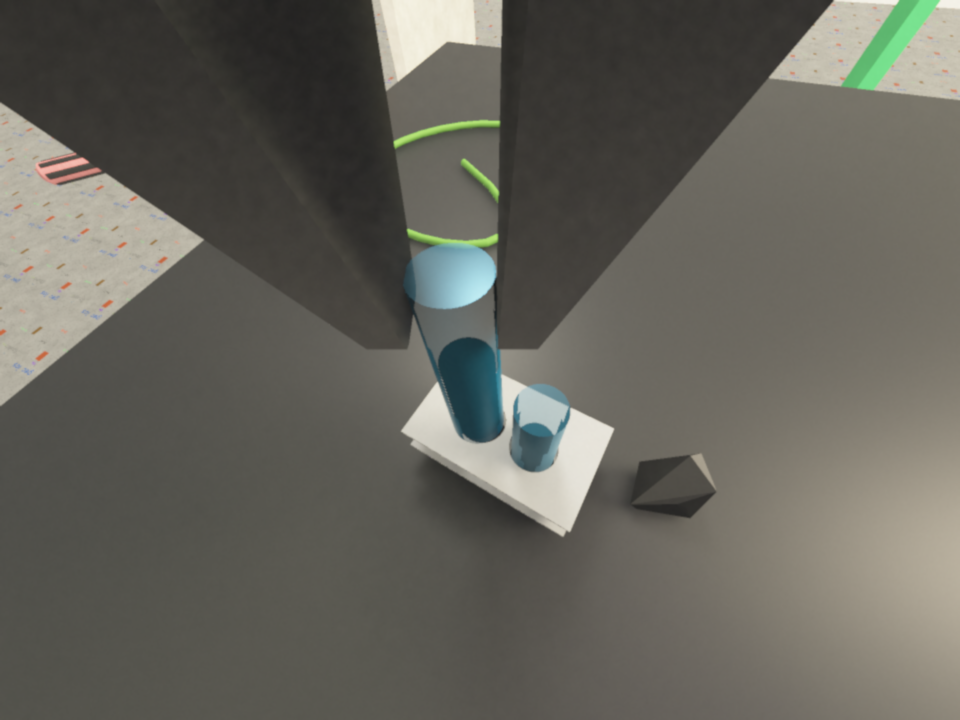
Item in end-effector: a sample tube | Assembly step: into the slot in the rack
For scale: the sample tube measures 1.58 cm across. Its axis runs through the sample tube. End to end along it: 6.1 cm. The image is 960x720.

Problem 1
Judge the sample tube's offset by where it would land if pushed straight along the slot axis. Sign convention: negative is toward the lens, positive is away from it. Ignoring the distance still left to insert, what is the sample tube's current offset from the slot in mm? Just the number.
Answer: -8
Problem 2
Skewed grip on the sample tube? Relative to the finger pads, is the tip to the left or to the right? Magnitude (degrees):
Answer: right, 3.5°
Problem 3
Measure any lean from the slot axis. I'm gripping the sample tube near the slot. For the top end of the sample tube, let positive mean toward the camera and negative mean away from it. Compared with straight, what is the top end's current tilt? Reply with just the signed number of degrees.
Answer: -1.8
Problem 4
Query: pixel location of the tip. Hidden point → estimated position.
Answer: (478, 420)
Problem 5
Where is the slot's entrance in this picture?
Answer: (482, 420)
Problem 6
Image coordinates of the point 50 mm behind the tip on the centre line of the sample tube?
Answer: (457, 315)
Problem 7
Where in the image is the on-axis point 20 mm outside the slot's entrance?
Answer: (479, 396)
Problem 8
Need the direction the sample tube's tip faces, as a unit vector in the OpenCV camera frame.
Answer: [0.06, 0.54, 0.84]
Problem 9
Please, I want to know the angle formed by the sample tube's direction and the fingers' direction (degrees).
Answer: 3.8°
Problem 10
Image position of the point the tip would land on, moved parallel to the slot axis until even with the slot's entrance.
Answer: (482, 442)
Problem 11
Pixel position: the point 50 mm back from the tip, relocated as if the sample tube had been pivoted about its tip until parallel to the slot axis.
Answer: (461, 321)
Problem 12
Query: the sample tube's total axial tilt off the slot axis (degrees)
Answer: 1.9°
